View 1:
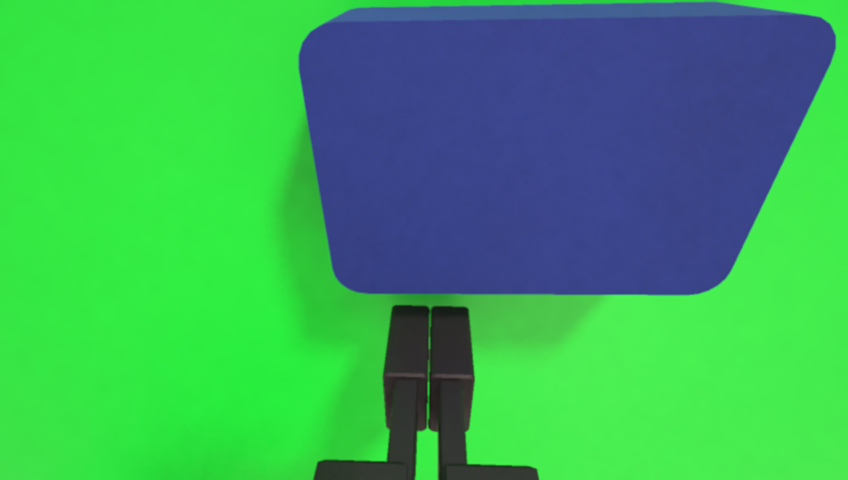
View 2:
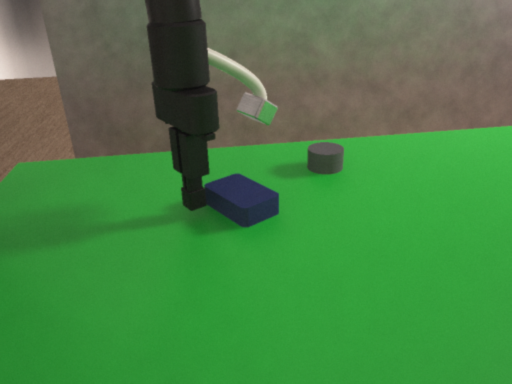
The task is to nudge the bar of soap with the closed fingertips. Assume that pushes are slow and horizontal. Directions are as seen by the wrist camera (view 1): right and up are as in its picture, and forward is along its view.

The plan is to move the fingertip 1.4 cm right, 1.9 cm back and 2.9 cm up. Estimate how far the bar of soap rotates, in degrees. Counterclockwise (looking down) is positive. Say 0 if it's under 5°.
0
